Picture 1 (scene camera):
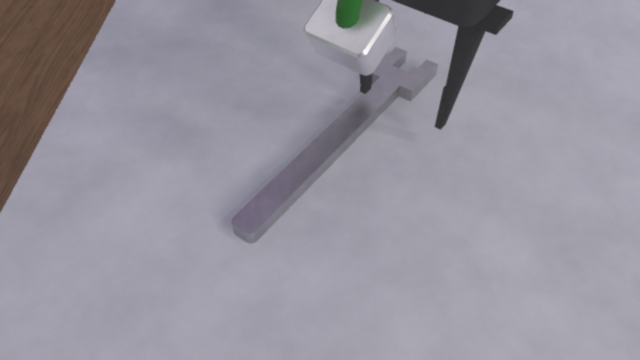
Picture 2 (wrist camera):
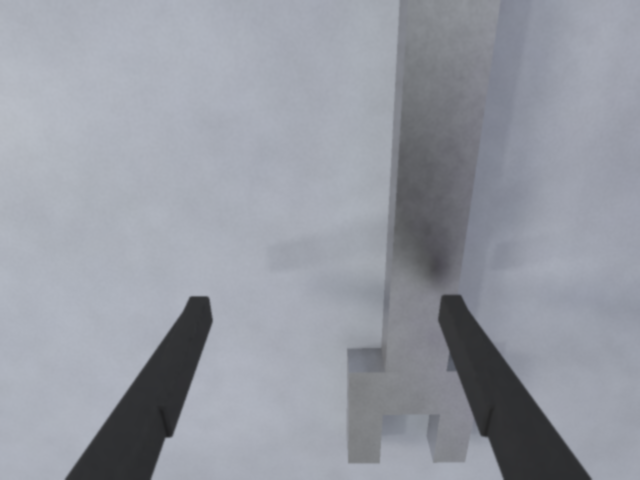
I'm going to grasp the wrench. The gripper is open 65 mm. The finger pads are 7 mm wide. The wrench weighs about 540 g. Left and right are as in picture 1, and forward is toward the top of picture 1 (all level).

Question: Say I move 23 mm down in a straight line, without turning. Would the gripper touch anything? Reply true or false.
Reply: true
